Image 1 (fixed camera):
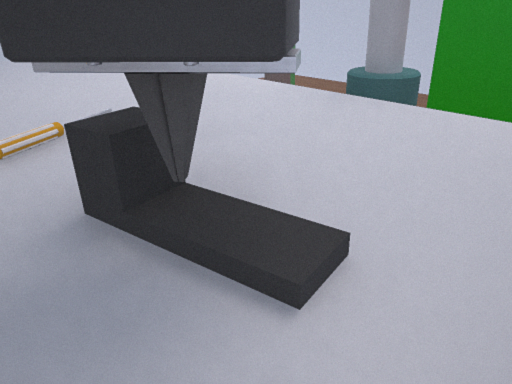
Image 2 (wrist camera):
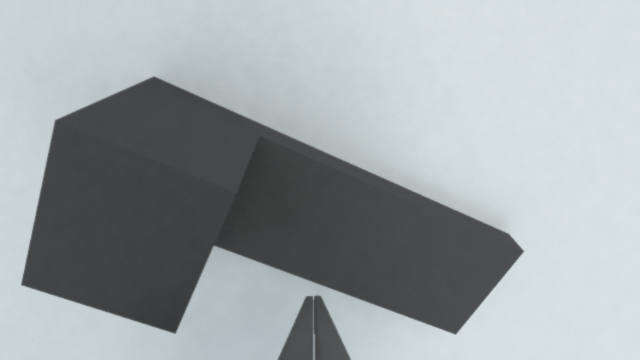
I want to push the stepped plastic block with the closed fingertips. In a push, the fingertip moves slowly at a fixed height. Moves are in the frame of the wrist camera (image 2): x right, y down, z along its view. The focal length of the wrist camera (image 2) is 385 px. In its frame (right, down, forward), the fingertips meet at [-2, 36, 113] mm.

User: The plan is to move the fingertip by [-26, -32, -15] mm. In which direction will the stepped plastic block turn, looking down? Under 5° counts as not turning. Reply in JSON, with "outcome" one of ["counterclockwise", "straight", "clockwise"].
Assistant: {"outcome": "straight"}

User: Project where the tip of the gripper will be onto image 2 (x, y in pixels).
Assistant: [211, 194]

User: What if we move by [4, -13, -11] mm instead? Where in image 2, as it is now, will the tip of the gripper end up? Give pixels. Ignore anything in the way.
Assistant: [328, 268]

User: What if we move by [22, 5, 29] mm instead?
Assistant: [373, 292]

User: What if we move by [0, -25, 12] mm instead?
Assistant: [314, 212]

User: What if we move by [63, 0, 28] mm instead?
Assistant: [485, 278]

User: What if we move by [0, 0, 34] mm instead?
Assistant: [315, 274]
